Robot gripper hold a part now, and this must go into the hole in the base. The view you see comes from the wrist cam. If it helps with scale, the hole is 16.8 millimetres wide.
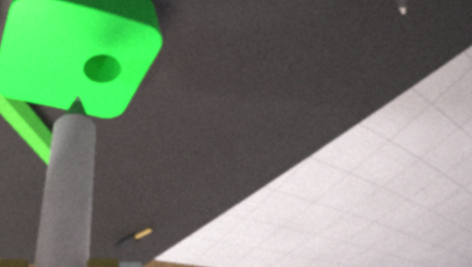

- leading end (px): [78, 96]
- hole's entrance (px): [102, 69]
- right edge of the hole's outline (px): [121, 69]
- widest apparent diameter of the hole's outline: 39 px
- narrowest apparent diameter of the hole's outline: 29 px
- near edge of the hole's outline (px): [102, 54]
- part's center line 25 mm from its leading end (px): [73, 140]
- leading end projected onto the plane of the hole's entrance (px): [78, 56]
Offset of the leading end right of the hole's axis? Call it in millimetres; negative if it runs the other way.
-9.9
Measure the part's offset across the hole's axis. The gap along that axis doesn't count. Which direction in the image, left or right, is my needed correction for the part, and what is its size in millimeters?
Right, 9.9 mm
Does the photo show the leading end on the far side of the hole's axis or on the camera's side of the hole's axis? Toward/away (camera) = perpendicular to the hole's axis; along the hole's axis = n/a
camera's side
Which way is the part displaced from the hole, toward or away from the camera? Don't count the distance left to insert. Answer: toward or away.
toward
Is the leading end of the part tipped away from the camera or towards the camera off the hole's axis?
away
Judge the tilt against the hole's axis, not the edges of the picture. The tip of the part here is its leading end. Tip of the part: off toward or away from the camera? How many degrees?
Away, 4°
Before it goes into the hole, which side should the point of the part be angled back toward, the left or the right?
It should be angled back toward the left.
